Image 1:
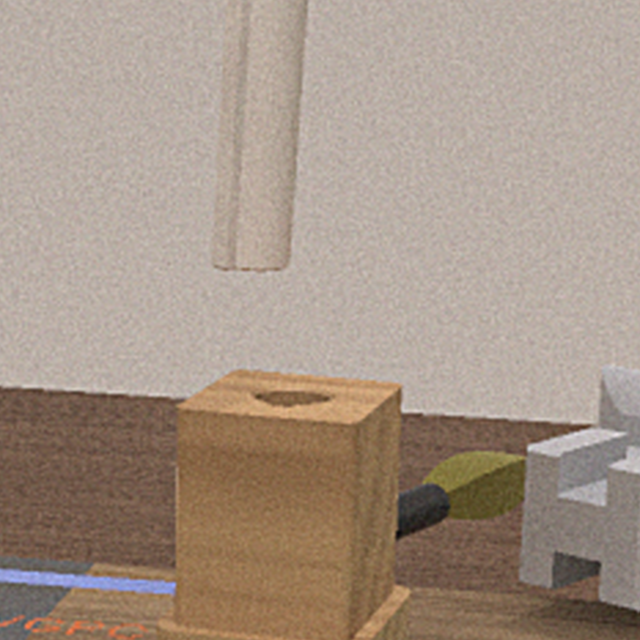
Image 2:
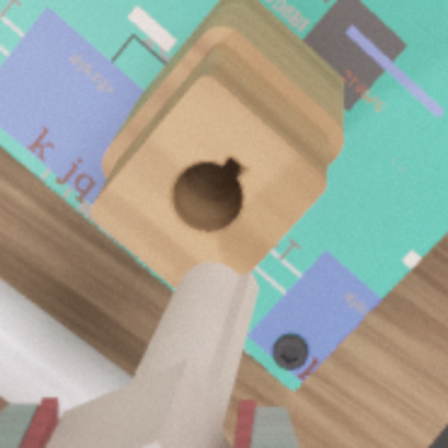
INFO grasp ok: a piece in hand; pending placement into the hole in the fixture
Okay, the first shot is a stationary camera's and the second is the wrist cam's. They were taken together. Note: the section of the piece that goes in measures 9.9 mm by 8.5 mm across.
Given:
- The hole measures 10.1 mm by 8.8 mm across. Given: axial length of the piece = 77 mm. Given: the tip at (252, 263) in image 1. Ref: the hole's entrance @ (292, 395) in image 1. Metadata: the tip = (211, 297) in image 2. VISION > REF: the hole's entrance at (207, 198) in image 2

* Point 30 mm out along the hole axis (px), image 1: (300, 121)
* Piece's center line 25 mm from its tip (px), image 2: (190, 354)
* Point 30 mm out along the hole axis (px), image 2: (185, 268)
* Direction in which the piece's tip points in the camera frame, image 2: [0.08, -0.36, 0.93]
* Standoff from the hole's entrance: 14 mm
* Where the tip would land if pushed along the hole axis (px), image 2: (220, 264)
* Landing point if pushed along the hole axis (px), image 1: (249, 381)

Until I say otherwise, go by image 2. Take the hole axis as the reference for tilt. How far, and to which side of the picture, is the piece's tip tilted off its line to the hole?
2° to the right

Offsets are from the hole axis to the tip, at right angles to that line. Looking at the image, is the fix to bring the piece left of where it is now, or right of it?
The fix is to bring it left.

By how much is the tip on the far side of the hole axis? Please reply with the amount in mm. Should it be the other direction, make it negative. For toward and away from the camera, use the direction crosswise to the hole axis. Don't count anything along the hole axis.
+8

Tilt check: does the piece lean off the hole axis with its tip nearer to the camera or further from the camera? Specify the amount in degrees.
4° further

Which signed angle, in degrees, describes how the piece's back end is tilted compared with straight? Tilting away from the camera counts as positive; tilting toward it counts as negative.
-4°

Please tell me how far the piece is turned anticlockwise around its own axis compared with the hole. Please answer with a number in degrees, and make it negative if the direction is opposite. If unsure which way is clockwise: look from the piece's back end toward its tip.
-25

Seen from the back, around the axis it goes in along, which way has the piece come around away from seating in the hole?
Clockwise

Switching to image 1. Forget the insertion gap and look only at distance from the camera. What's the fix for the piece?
Move it toward the camera.

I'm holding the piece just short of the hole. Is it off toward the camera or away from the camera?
It's off away from the camera.
